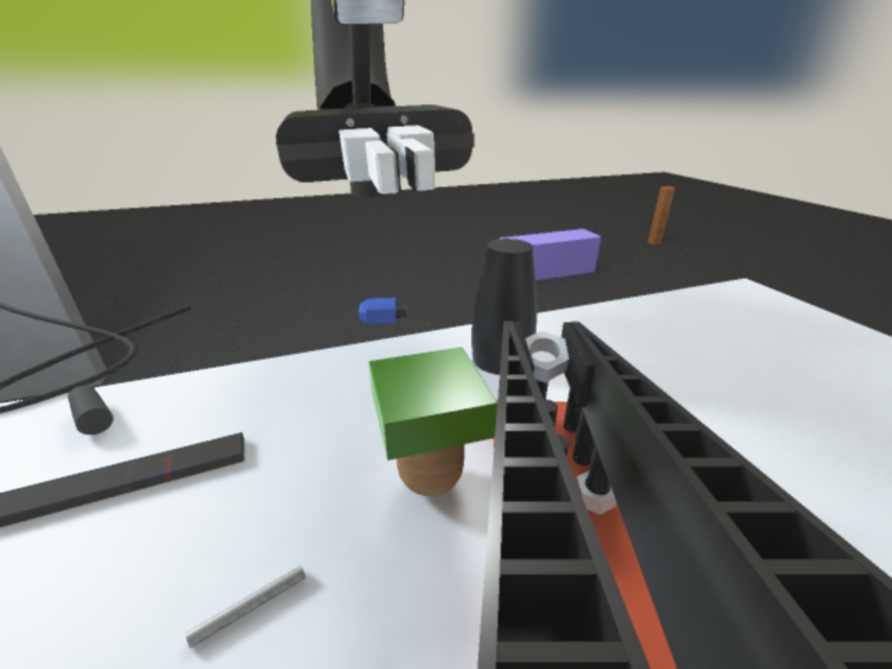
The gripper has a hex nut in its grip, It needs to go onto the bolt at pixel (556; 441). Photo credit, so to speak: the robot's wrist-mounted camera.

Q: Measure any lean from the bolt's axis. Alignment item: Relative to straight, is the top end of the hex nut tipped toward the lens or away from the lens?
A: The top end is tipped 22° toward the lens.

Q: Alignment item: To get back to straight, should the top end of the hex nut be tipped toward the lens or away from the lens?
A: The top end should be tipped 22° away from the lens.

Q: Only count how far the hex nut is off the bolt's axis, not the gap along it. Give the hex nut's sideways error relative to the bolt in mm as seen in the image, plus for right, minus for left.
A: -8.0 mm
